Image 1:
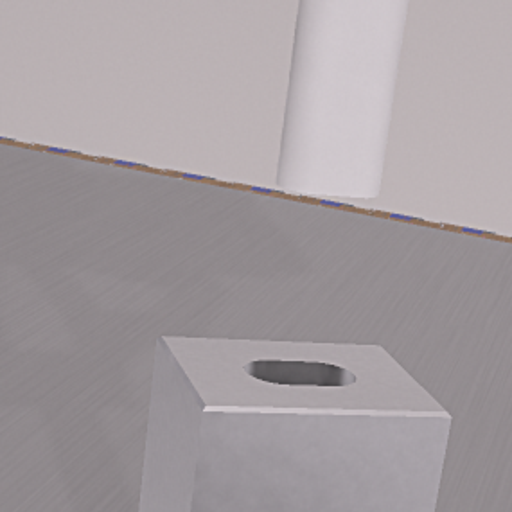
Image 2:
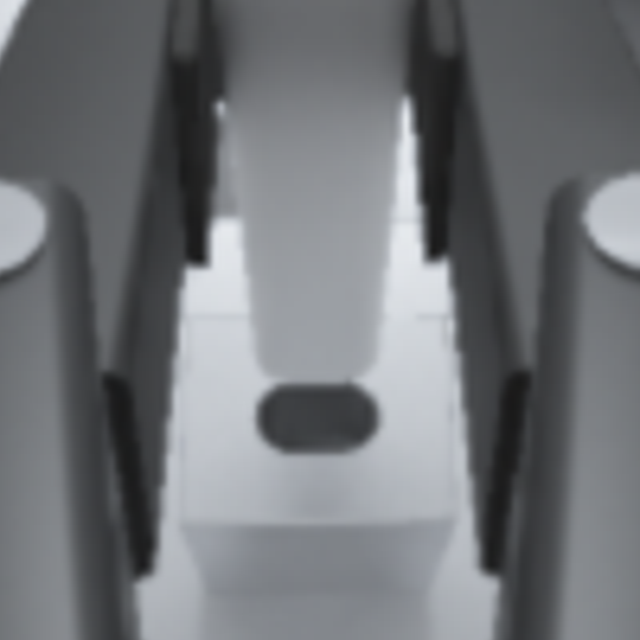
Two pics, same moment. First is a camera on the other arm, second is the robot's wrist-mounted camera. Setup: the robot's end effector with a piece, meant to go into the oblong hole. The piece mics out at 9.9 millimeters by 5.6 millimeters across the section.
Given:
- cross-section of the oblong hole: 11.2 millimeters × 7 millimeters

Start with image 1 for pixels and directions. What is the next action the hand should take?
It's lined up and straight, so push it straight in.
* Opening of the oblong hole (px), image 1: [300, 373]
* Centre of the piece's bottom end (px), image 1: [327, 188]
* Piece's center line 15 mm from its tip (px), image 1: [350, 23]
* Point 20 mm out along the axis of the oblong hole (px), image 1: [329, 169]
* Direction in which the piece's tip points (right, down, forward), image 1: [-0.15, 0.92, 0.37]
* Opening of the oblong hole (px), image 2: [317, 417]
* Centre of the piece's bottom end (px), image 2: [316, 349]
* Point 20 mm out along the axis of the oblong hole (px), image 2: [316, 344]
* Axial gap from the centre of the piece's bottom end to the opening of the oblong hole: 18.3 mm
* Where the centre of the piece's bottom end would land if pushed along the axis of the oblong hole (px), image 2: [317, 415]
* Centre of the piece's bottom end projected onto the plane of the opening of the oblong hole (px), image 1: [301, 373]
